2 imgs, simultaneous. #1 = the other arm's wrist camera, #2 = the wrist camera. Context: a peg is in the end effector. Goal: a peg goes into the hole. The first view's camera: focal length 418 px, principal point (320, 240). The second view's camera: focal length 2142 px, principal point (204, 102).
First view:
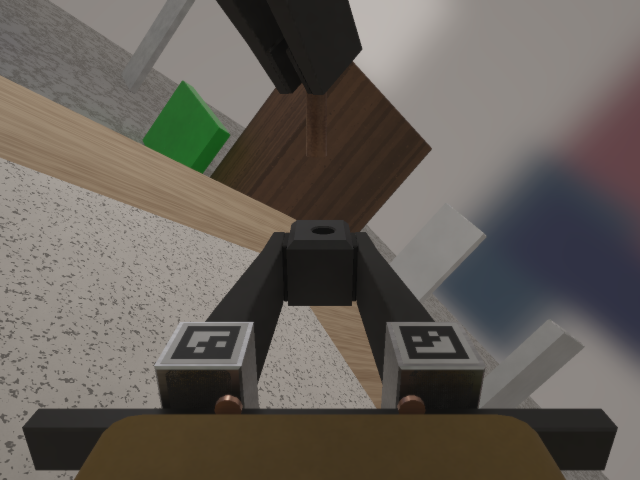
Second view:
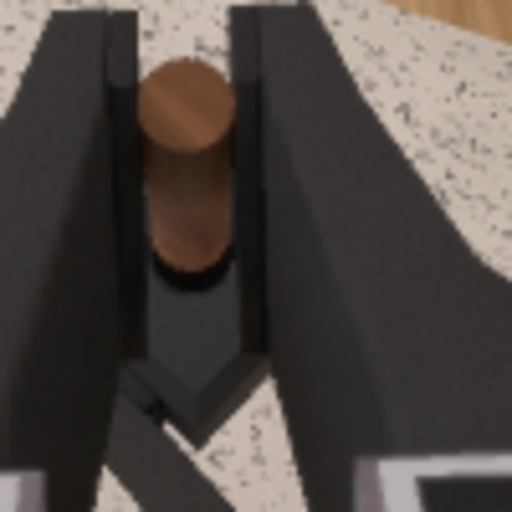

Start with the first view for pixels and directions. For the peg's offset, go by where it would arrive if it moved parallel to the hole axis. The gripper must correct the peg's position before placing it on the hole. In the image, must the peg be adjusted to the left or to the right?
To the right
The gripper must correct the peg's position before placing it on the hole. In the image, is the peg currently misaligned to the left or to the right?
To the left
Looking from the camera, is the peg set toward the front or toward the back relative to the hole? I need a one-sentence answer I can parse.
It is set toward the front.
